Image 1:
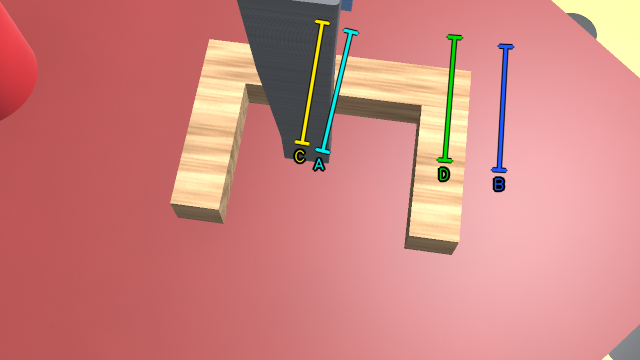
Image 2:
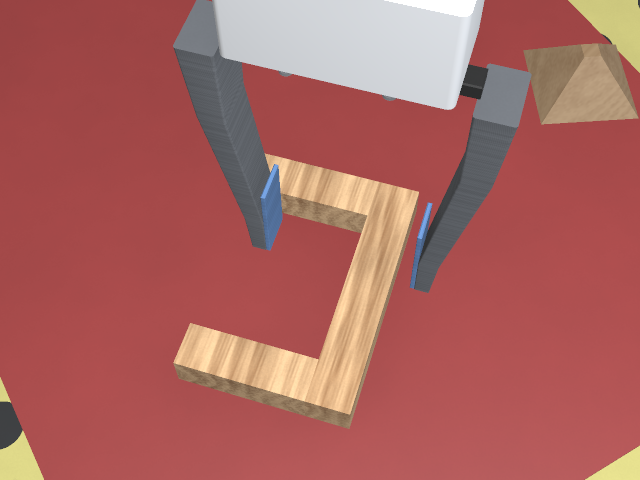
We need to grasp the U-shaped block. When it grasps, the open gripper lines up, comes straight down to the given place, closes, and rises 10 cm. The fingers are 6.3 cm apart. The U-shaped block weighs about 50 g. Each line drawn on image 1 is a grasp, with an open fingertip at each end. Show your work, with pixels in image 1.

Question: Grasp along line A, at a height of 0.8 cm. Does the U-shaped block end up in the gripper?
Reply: Open fingertips: (322, 150) and (350, 31)
Way in: clear.
The fingers overlap it by 1.0 cm from their tips.
Width at the pads: 2.0 cm
Once gripped, the pads press on it head-on.
Weight: about 50 g
Center of mass: (329, 123), 2.1 cm horizontally from the middle of where it's gripped
The pads can hold that.
Answer: Yes
